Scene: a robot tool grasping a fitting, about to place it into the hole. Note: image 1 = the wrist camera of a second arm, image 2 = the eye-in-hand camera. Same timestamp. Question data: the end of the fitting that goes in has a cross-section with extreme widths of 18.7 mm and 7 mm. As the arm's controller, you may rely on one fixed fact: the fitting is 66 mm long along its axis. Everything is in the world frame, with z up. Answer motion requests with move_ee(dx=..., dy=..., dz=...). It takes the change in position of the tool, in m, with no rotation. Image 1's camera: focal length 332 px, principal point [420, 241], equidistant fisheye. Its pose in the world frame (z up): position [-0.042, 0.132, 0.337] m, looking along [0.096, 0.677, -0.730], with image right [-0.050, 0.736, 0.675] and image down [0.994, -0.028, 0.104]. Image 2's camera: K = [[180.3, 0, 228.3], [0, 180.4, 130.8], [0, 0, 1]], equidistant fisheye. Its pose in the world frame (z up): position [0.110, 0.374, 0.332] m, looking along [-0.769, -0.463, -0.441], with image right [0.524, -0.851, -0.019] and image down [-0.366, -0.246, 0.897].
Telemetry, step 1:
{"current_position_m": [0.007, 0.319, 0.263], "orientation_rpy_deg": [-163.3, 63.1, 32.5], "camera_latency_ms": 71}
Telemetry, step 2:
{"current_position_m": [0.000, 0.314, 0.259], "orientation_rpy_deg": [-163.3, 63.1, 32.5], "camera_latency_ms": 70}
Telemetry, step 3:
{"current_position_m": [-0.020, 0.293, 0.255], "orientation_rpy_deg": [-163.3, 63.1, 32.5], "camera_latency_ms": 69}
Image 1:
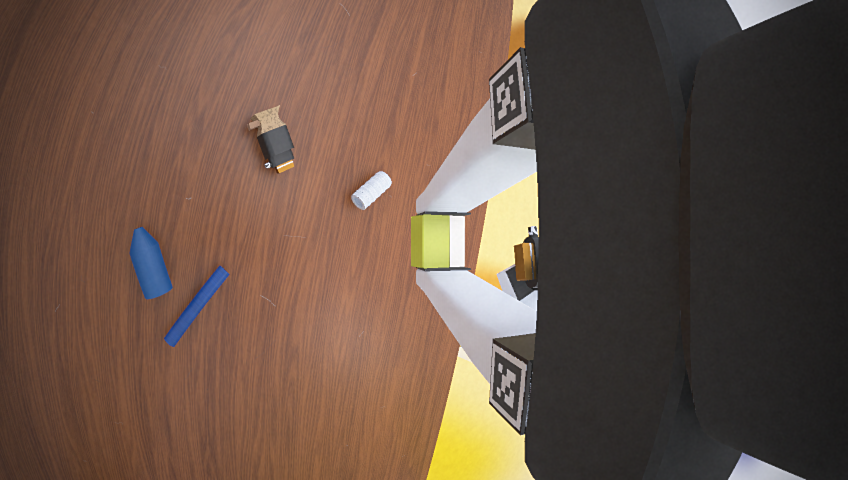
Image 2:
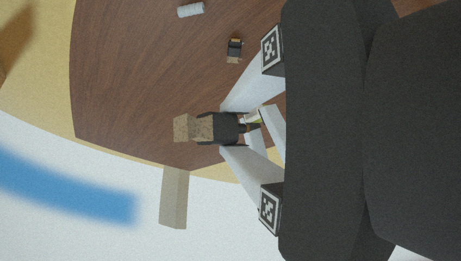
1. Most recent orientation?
[-163.3, 63.1, 32.5]

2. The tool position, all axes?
[-0.020, 0.293, 0.255]

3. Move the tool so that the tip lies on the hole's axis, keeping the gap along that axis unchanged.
move_ee(dx=-0.008, dy=0.006, dz=-0.023)

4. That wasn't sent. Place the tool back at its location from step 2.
move_ee(dx=0.020, dy=0.021, dz=0.004)

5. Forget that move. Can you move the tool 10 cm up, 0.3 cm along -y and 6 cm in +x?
move_ee(dx=0.060, dy=-0.003, dz=0.100)
